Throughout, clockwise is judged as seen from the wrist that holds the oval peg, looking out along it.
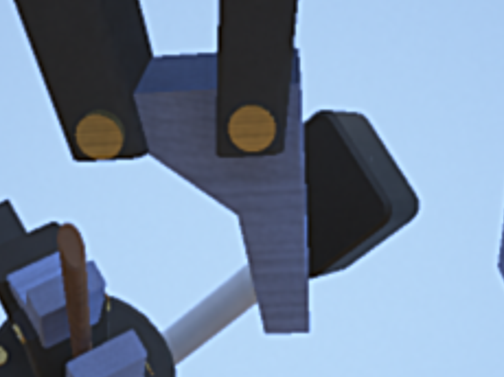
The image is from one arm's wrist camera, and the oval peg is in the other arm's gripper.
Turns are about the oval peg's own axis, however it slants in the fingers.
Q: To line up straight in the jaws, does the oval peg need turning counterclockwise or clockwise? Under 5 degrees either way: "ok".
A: Clockwise
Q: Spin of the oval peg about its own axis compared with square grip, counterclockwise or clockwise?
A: Counterclockwise
